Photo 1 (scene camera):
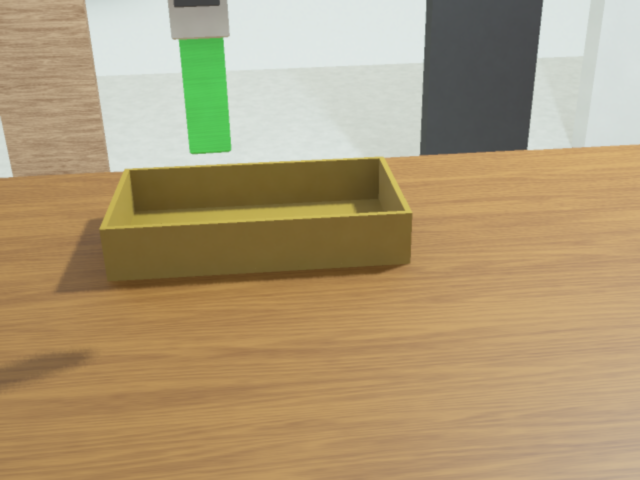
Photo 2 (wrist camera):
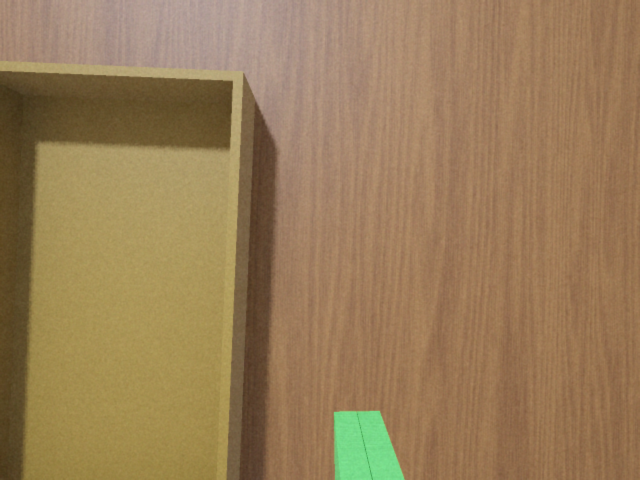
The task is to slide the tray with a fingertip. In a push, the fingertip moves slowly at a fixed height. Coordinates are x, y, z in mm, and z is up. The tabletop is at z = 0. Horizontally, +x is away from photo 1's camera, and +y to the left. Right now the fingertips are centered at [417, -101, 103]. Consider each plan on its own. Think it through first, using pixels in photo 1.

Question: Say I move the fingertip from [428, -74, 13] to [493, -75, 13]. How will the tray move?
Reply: Center of mass: [258, 221]
Path: [181, 283] to [198, 238]
Looking along the push, its line passes 39 mm left of the center of mass.
Pushing on the left turns it clockwise.
Answer: It slides, and turns clockwise by about 10° (seen from above).

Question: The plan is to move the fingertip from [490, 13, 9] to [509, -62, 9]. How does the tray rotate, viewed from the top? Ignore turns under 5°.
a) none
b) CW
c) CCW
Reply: Center of mass: [258, 221]
Path: [71, 246] to [183, 233]
The line of the push goes through the center of mass.
That leaves almost no lever to turn it.
Answer: a

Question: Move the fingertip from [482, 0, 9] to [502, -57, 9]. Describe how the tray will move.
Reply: Center of mass: [258, 221]
Path: [88, 252] to [174, 238]
The line of the push goes through the center of mass.
That leaves almost no lever to turn it.
Answer: It slides along with almost no turn.

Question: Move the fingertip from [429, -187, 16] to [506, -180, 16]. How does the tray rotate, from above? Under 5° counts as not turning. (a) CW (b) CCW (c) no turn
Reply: Center of mass: [258, 221]
Path: [363, 276] to [347, 224]
Looking along the push, its line passes 63 mm right of the center of mass.
Pushing on the right turns it counterclockwise.
Answer: b

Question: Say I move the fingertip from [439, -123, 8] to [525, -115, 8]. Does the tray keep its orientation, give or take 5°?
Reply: Center of mass: [258, 221]
Path: [262, 280] to [259, 225]
The line of the push goes through the center of mass.
That leaves almost no lever to turn it.
Answer: Yes
